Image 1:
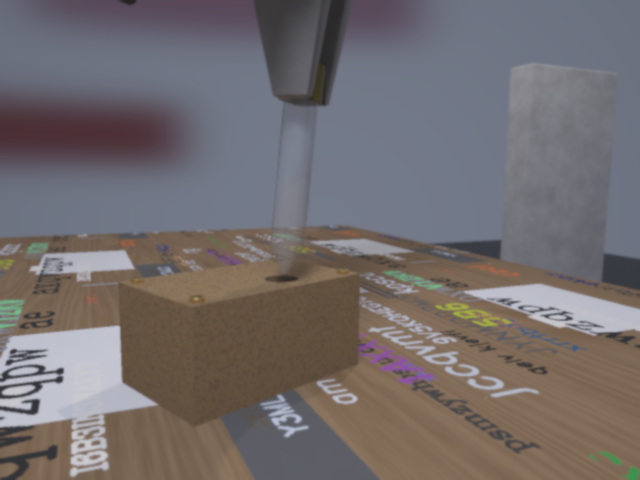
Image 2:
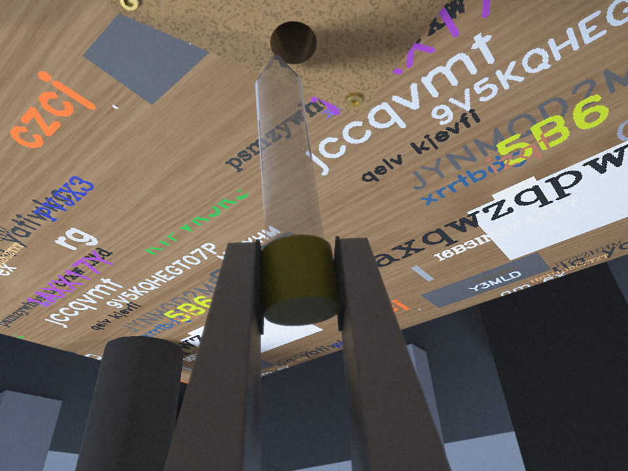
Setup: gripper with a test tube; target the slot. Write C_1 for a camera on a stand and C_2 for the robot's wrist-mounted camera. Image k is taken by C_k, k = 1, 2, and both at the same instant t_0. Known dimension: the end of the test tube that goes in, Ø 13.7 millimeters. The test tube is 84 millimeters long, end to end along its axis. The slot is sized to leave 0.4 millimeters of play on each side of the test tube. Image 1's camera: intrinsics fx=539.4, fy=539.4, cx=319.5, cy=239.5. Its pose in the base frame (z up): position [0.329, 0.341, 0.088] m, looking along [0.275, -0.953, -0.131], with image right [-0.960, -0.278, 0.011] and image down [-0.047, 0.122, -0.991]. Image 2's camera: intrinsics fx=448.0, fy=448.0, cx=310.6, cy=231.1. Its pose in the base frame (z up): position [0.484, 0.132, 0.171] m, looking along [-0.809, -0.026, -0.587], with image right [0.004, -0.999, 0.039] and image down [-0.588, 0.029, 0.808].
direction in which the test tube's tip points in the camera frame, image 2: [-0.11, -0.85, 0.52]

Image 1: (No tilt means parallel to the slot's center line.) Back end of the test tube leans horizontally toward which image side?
Right

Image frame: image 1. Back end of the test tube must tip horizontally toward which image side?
Left
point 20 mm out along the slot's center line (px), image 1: [281, 231]
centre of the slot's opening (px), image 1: [281, 278]
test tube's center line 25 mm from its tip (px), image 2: [281, 116]
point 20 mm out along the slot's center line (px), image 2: [294, 83]
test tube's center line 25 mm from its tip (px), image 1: [290, 213]
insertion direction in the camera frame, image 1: [-0.01, 0.99, 0.13]
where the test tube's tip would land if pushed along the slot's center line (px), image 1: [284, 282]

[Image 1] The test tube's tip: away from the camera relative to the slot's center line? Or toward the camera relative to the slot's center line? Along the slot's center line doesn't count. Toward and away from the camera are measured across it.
toward

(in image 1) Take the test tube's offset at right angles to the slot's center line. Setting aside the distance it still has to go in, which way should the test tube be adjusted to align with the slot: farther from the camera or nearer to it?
Farther
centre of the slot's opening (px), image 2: [293, 43]
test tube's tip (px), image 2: [275, 59]
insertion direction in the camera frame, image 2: [-0.04, -0.81, 0.59]
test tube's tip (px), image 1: [284, 274]
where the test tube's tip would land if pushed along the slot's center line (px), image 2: [275, 53]

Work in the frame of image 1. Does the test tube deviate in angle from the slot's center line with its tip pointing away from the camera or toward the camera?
toward

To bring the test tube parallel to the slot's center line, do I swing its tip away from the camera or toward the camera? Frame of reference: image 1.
away
